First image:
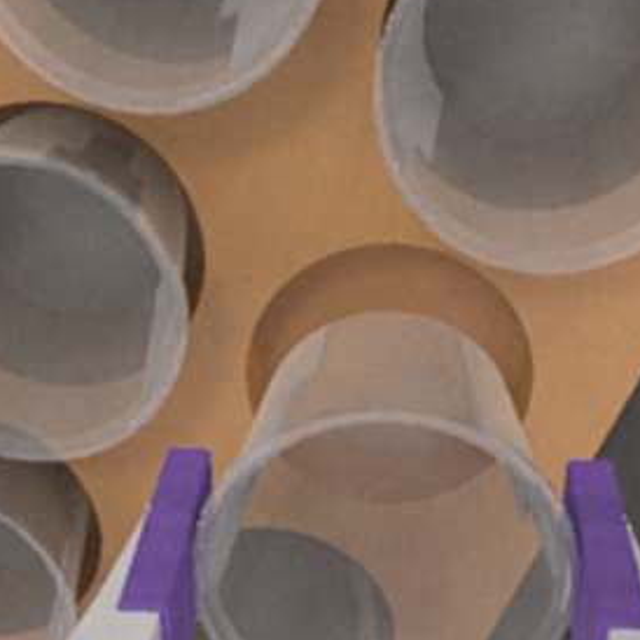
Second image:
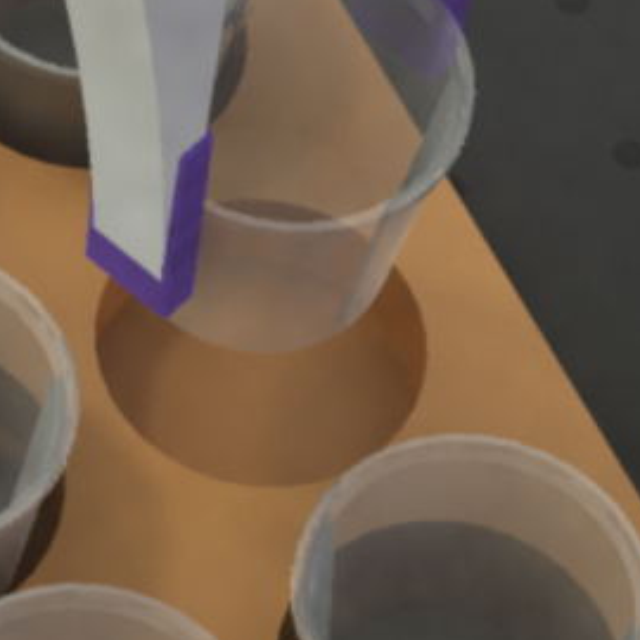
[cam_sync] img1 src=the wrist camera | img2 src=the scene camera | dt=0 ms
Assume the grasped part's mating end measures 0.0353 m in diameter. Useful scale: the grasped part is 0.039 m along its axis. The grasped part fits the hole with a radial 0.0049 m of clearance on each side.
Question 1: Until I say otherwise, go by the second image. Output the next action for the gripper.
It's lined up and straight, so slide it straight in.
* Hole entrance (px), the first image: (388,380)
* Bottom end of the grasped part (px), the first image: (387,426)
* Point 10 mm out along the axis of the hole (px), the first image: (387,410)
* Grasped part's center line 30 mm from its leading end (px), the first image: (384,543)
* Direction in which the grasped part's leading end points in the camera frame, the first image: [0.05, -0.54, 0.84]
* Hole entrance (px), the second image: (260,340)
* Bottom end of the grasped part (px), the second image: (256,236)
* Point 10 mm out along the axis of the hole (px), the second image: (268,303)
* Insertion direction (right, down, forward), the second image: [-0.01, 0.52, 0.85]
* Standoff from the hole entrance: 22.4 mm
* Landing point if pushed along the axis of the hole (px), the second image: (239,322)
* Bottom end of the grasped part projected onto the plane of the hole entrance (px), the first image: (389,357)
